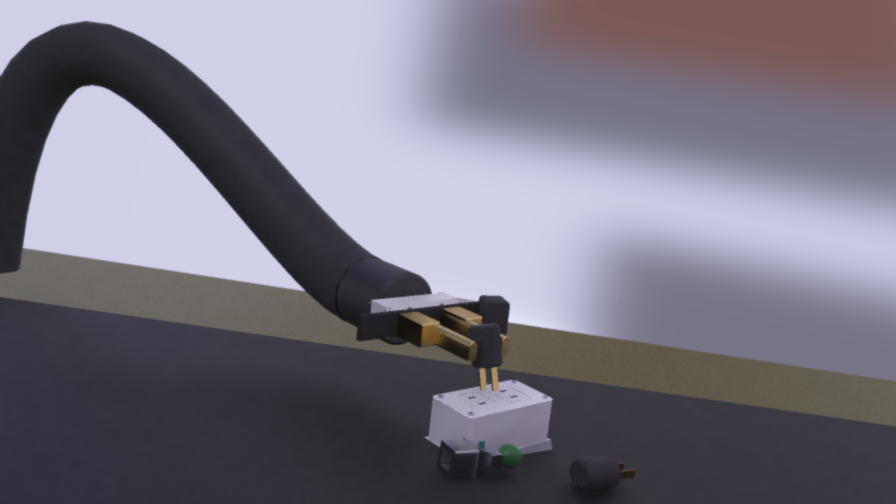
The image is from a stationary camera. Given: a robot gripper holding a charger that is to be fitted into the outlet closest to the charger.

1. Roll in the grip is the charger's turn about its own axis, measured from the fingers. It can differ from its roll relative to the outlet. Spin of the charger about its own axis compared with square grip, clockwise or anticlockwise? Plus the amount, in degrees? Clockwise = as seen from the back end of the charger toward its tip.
anticlockwise, 5°
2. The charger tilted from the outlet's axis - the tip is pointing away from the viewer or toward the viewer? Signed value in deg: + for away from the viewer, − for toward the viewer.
-12
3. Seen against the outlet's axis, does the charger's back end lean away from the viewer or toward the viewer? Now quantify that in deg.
away, 12°
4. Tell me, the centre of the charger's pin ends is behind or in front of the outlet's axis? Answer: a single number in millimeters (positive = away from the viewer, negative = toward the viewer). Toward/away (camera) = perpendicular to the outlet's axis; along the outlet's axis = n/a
-6.8
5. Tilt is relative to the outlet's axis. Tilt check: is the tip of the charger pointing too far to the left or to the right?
right
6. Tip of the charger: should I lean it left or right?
Left.
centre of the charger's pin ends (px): (489, 390)
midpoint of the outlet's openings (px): (477, 400)
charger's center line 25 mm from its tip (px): (486, 358)
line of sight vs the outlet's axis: 69°
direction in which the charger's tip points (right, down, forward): [0.09, 1.00, -0.03]
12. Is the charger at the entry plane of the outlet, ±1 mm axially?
no
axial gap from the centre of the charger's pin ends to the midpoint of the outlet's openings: 12.1 mm
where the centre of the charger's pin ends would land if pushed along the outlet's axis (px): (487, 405)
